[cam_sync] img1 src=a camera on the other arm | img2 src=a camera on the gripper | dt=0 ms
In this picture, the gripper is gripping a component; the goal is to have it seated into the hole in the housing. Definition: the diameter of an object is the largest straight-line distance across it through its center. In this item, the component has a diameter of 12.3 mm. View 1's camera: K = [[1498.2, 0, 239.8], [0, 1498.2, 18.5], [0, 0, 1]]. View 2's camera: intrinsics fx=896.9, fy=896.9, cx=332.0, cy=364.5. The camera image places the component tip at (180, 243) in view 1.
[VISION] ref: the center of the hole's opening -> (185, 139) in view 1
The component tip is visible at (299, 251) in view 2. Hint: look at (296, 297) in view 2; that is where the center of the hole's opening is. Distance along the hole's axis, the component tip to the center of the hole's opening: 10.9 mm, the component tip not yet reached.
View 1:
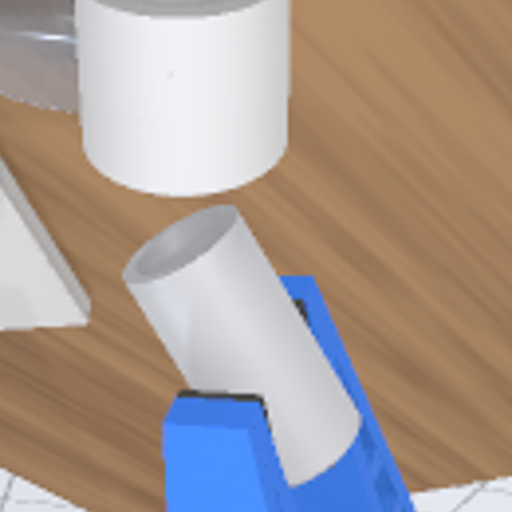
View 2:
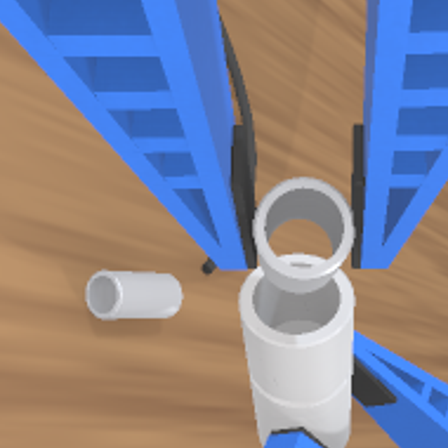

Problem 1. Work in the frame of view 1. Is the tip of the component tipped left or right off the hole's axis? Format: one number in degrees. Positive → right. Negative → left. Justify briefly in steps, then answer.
Tip at (180, 243)
20 mm back along its center line: (284, 414)
If it were straight, that would be at (184, 407)
The difference has a component of 98.8 px right
At about 10.33 px/mm, that's 98.8 / 10.33 = 9.6 mm
Its tail end leans asin(9.6 / 20) = 29° that way, so its tip points left
Final answer: -29

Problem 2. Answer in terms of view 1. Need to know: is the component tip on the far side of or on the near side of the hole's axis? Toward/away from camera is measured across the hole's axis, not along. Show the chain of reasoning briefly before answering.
View 1: tip at (180, 243), hole at (185, 139)
View 2: tip at (299, 251), hole at (296, 297)
Let g be the gap along the axis, d the offset away from view 1's camera, and s the offset to the right in view 1
s ≈ -0.7 mm
In view 1 it looks 9.5 mm out along the axis: 0.84 g - 0.55 d = 9.5
In view 2 it looks 0.9 mm across the axis (right is positive): -0.92 d - 0.4 s = 0.9
Solving: g = 10.9 mm, d = -0.7 mm
Final answer: Near side

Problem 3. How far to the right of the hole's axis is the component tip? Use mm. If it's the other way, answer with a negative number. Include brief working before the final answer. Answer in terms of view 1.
Tip at (180, 243), hole at (185, 139)
Gap along the axis ≈ 10.9 mm
Pushed straight in, it lands at (177, 143)
Its miss has a component of 7.9 px left
Scale that way ≈ 11.26 px/mm
Offset = 7.9 / 11.26 = 0.7 mm
Final answer: -0.7

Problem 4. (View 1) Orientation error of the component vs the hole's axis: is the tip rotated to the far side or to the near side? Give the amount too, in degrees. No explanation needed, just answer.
Far side, 16 degrees

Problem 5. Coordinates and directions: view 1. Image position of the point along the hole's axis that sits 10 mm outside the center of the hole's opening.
(187, 230)

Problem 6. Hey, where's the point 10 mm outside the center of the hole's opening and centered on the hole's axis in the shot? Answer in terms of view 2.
(294, 257)

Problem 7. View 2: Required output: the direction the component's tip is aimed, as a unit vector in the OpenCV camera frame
[-0.06, -0.01, 1.00]

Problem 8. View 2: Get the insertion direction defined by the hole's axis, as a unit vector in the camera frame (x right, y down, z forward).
[0.00, 0.52, 0.85]

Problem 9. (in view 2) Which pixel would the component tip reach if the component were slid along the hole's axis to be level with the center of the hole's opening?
(301, 295)
